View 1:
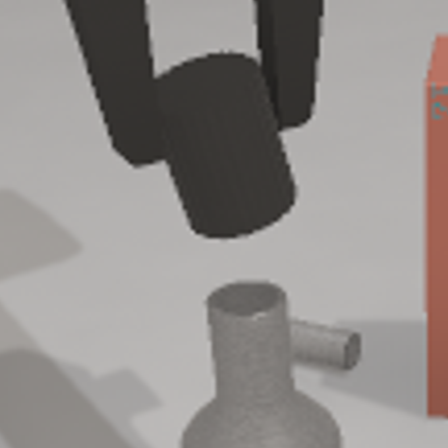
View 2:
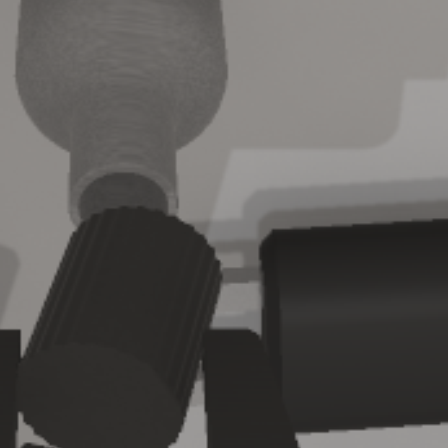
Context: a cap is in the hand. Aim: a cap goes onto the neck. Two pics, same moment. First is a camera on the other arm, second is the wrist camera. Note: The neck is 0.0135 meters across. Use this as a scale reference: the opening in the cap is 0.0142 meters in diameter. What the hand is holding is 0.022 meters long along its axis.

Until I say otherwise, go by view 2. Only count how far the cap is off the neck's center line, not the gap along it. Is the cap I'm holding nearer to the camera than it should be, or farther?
It's nearer than it should be.

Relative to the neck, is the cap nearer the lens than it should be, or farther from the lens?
Nearer

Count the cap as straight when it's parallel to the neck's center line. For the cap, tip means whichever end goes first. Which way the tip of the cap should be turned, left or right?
It should be turned to the left.

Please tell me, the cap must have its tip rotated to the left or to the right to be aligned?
To the left.

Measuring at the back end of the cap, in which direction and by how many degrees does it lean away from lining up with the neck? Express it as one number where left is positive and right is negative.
+13.6°

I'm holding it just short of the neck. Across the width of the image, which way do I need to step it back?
To the left.

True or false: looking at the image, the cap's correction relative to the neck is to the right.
False

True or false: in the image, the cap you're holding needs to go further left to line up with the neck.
True
